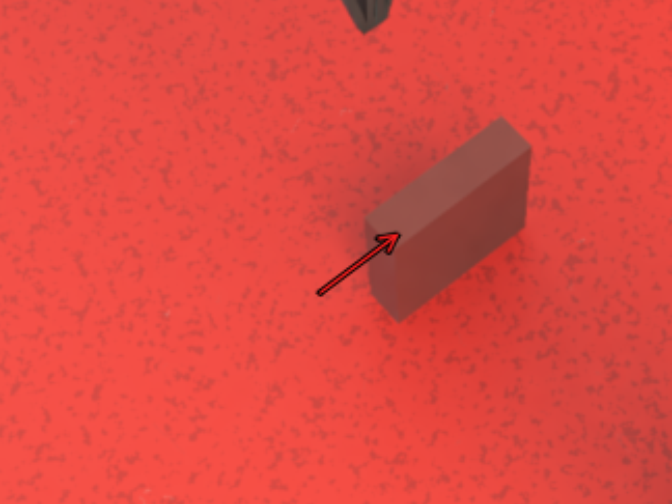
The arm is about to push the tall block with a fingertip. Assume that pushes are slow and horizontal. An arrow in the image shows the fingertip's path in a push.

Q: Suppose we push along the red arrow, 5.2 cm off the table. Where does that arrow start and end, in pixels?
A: From (319, 292) to (396, 235)

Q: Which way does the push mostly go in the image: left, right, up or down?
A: right

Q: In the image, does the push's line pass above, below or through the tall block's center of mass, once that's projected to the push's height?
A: Through it

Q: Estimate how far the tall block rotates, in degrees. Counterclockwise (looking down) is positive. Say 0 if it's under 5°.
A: 0
